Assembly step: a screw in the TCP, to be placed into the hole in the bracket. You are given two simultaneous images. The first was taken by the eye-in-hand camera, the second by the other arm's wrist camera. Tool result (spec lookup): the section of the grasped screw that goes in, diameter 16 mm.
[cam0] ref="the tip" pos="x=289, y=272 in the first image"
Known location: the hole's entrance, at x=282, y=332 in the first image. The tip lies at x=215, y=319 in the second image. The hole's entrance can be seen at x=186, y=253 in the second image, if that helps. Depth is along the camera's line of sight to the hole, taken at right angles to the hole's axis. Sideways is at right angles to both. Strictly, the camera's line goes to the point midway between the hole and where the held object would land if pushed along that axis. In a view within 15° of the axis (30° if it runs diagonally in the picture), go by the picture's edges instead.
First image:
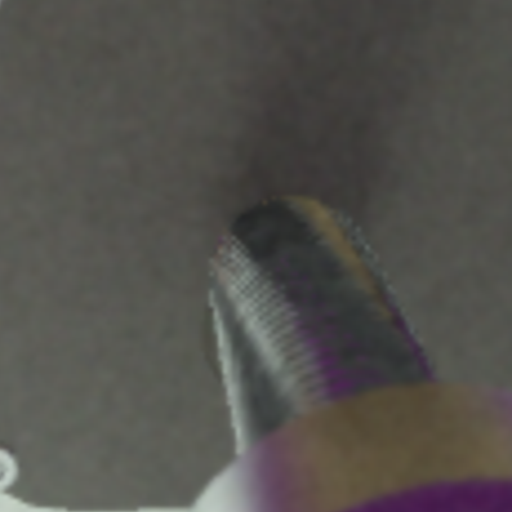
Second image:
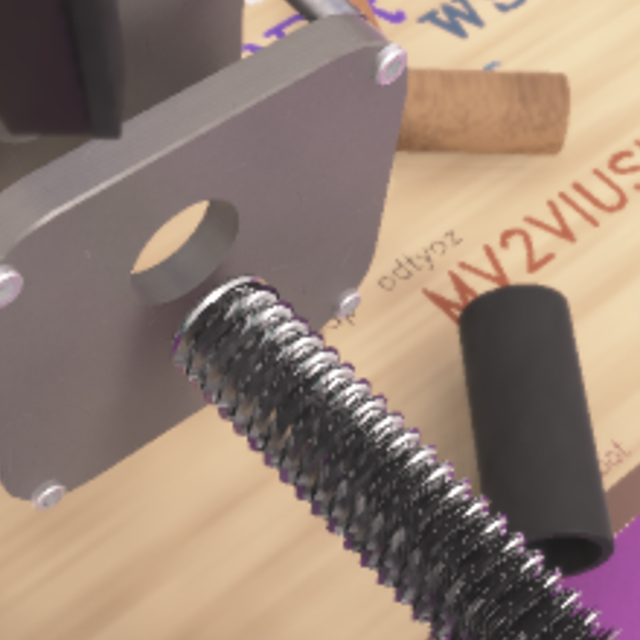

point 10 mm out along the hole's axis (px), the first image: x=294, y=360
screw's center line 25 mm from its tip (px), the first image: x=314, y=344
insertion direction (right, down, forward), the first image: [-0.03, -0.38, 0.93]
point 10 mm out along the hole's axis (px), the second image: x=236, y=307
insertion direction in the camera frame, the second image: [-0.61, -0.70, 0.36]
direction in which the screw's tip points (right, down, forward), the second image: [-0.64, -0.68, 0.35]
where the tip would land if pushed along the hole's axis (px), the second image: x=188, y=289
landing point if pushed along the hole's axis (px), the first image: x=282, y=259

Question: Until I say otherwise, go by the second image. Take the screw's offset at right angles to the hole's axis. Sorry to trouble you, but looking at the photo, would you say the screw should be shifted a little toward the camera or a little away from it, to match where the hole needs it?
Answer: toward

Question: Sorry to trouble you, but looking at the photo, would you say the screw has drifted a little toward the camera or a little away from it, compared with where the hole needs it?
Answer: away

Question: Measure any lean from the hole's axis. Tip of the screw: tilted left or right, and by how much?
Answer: Left by 1.7°

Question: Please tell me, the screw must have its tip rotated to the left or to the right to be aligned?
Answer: To the right.

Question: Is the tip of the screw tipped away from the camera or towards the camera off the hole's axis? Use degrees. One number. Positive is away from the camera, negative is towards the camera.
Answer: -0.8
